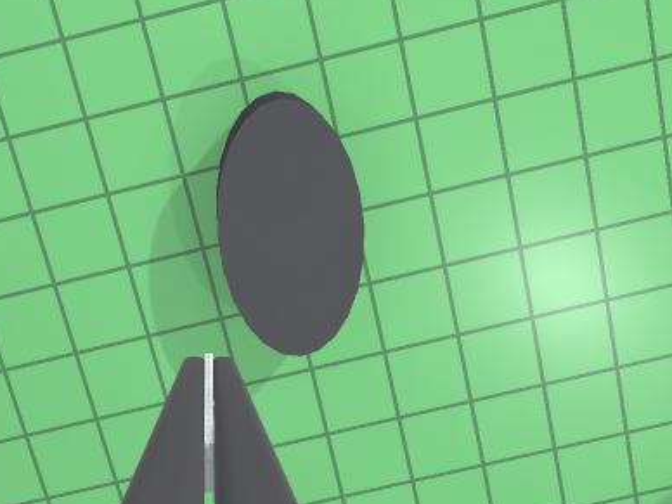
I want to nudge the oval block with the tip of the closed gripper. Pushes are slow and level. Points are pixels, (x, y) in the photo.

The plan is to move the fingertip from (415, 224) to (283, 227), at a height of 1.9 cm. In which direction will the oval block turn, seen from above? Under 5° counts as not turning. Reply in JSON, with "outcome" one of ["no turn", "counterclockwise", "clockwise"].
{"outcome": "no turn"}

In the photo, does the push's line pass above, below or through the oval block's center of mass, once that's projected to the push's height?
Through it

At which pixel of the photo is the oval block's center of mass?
(287, 223)

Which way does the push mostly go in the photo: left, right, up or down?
left
